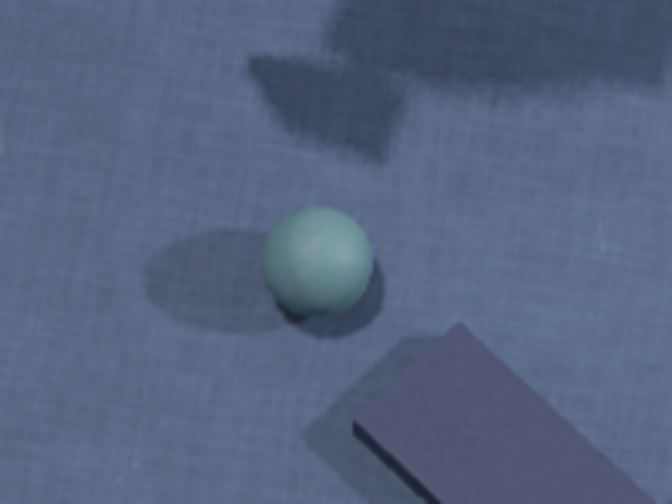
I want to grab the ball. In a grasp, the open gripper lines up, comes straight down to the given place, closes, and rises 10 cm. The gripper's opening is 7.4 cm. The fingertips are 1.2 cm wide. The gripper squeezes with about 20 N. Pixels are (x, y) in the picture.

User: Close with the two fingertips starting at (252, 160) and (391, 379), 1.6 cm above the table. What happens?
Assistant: It's held firmly, and lifts cleanly.
